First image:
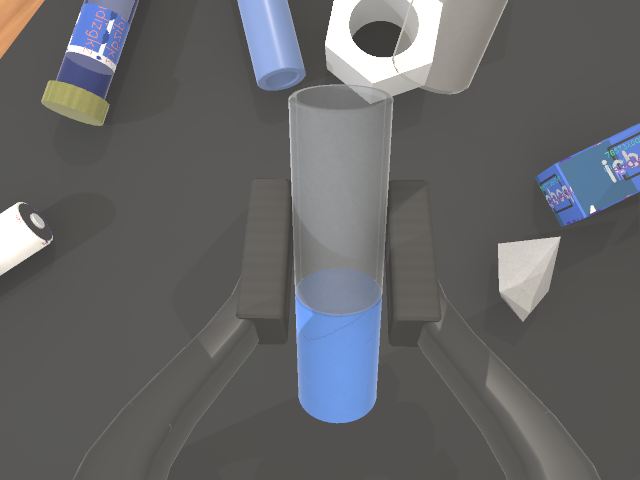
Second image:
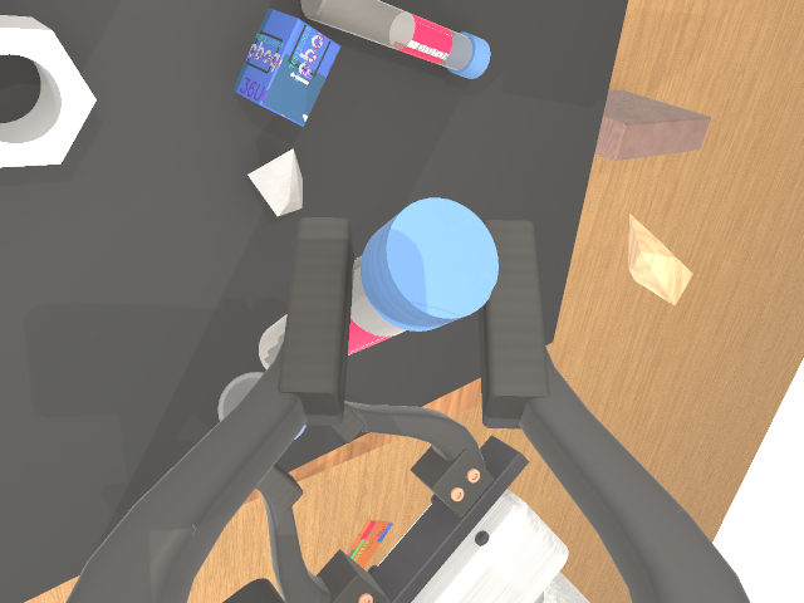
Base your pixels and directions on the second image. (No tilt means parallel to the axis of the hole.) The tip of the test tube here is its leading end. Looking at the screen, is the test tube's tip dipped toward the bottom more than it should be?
Yes

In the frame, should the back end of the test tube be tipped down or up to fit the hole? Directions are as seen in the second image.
down

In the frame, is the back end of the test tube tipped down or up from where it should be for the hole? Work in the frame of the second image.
up

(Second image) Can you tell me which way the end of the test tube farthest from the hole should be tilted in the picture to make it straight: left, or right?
Left

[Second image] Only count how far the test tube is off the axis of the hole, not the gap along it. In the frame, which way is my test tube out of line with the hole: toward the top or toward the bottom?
top

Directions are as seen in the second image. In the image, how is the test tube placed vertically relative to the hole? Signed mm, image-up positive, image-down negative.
+15 mm

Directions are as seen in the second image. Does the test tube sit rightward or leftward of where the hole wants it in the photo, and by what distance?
Rightward, 8 mm

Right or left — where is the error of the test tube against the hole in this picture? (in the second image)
Right

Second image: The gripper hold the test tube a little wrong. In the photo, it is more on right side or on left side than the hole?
Right side
